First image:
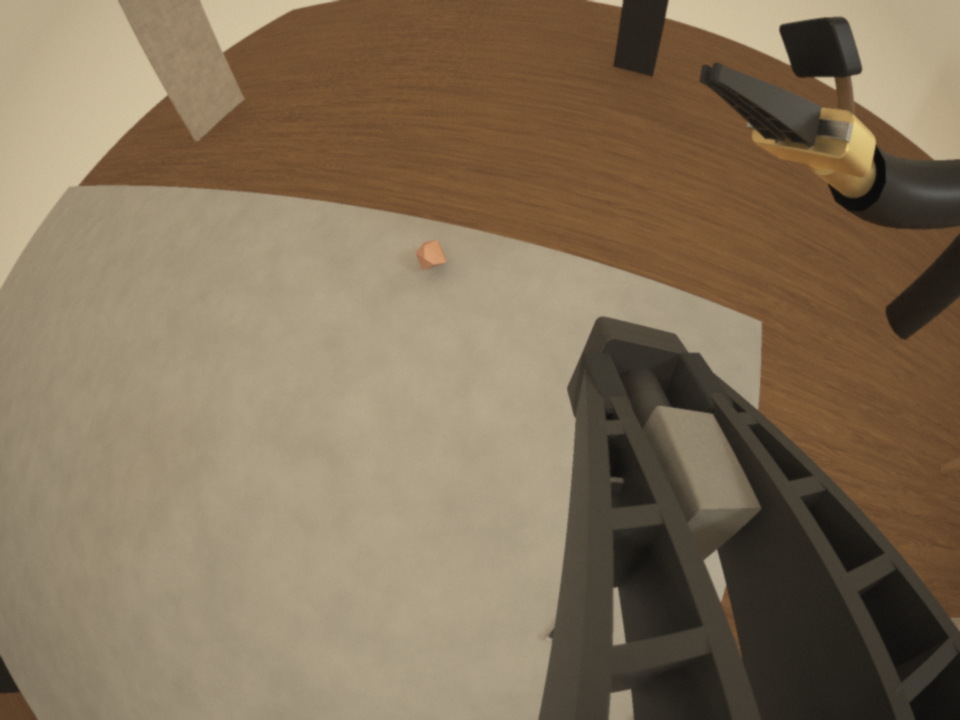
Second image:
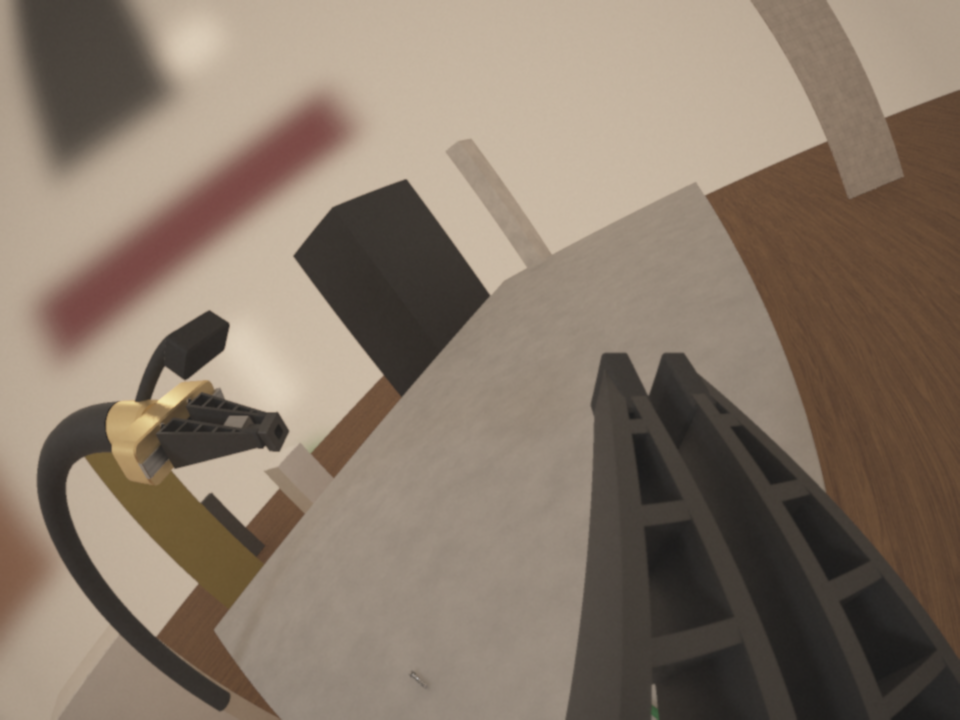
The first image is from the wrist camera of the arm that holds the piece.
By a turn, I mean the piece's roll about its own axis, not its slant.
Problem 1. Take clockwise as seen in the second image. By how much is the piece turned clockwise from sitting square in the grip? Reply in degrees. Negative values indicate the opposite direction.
-12.2
